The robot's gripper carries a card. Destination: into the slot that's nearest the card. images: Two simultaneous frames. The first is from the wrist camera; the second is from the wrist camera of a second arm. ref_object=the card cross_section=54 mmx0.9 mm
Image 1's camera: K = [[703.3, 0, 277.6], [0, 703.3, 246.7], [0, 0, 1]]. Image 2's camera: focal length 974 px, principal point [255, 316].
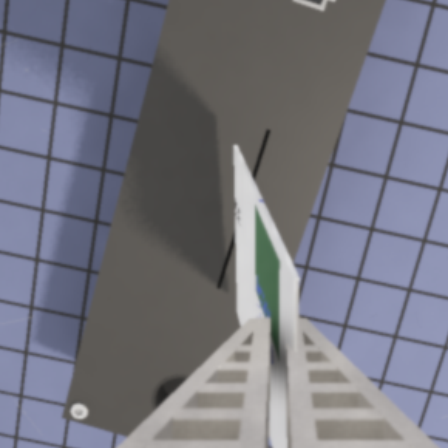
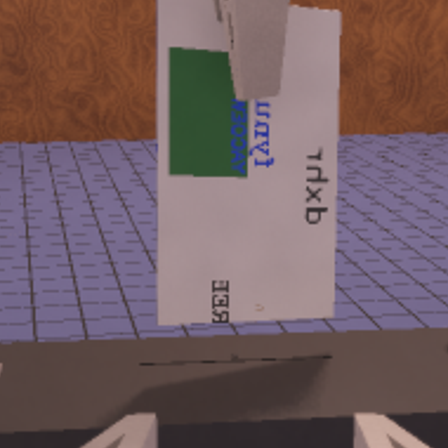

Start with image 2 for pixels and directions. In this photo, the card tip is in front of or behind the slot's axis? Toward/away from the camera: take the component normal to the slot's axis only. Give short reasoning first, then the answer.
Image 2: tip at [248, 321], slot at [236, 360]
Image 1: tip at [237, 232], slot at [242, 212]
Let g be the gap along the axis, d the offset away from image 2's camera, and s the offset to the right in image 2
s ≈ 3.3 mm
In image 2 it looks 10.9 mm out along the axis: 0.92 g + 0.38 d = 10.9
In image 1 it looks 0.2 mm across the axis (right is positive): 0.99 d - 0.16 s = 0.2
Solving: g = 11.5 mm, d = 0.7 mm
=> Behind
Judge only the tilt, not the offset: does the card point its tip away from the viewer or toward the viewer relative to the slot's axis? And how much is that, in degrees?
13 deg toward
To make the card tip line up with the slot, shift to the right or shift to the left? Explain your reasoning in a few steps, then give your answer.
Tip at [248, 321], slot at [236, 360]
Gap along the axis ≈ 11.5 mm
Pushed straight in, it lands at [248, 359]
Its miss has a component of 11.8 px to the right
Scale that way ≈ 3.57 px/mm
Offset = 11.8 / 3.57 = 3.3 mm
=> Left
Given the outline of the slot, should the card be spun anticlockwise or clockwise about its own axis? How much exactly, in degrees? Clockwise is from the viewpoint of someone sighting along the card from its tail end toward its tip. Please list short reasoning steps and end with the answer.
Across its tip, its midline runs from [162, 325] to [328, 317]
Matched to the slot, that would run from [156, 321] to [339, 321]
So it's rolled about 18° anticlockwise
=> 18 deg clockwise
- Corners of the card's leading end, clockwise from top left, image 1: [234, 150], [237, 149], [240, 308], [237, 308]
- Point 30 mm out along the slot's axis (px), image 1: [234, 241]
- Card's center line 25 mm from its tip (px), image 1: [249, 268]
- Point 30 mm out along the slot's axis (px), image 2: [237, 257]
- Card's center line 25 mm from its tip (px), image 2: [250, 230]
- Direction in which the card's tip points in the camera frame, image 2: [-0.01, 0.99, 0.11]
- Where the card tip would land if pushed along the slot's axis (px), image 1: [240, 222]
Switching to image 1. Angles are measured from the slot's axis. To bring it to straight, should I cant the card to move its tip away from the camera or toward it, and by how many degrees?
Tip away from the camera, 2°
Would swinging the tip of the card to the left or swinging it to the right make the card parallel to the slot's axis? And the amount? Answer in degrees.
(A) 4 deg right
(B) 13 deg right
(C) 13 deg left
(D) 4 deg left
B
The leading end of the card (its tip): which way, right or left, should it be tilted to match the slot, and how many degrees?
Right, 13°
